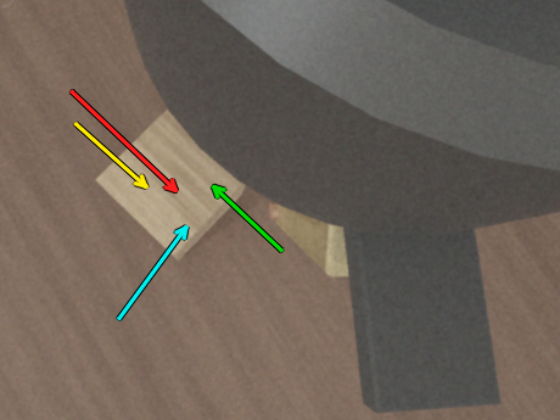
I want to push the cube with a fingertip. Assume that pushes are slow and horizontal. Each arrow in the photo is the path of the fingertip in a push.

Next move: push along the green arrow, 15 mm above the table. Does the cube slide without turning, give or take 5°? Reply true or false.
false
